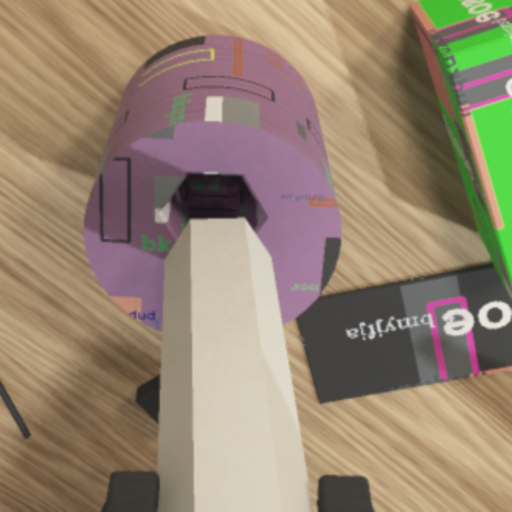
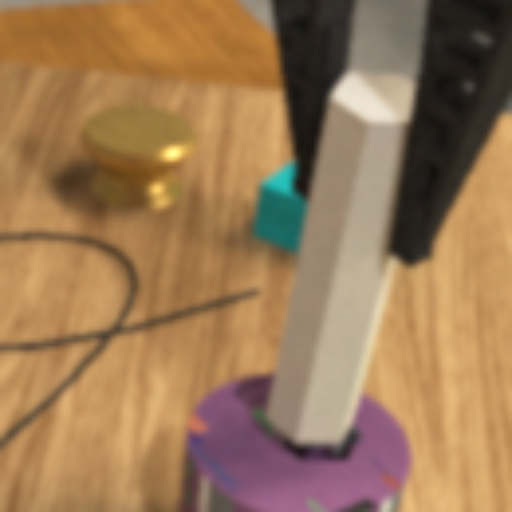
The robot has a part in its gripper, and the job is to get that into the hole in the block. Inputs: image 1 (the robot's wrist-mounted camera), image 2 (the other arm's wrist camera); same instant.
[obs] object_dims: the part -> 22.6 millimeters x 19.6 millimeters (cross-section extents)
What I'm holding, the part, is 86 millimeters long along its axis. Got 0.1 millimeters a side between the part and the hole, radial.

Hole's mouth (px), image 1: (213, 214)
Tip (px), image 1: (217, 258)
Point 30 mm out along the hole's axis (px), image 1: (208, 301)
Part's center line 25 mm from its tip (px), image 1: (223, 339)
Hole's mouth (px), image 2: (316, 433)
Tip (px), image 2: (310, 416)
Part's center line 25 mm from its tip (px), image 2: (328, 338)
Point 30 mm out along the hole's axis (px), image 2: (335, 339)
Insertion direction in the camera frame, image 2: [-0.06, 0.74, 0.67]
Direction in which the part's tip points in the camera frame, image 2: [-0.08, 0.70, 0.71]
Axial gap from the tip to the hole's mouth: 8.9 mm
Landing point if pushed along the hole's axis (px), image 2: (305, 443)
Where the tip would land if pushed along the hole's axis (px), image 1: (218, 234)
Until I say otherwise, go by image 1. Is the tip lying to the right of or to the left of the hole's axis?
Right
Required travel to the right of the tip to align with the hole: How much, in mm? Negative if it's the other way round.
-1.4
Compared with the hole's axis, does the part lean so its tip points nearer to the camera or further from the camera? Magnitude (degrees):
1° nearer
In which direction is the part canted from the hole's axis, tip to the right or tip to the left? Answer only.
Left
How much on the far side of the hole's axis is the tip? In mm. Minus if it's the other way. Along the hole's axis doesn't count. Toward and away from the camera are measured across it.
5.0
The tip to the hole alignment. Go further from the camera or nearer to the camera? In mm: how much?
5.0 mm nearer
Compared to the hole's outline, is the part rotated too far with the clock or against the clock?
against
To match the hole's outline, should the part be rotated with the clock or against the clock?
with
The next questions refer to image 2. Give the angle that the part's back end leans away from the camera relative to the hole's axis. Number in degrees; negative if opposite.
-3
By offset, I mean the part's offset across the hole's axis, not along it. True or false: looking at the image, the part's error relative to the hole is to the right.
False
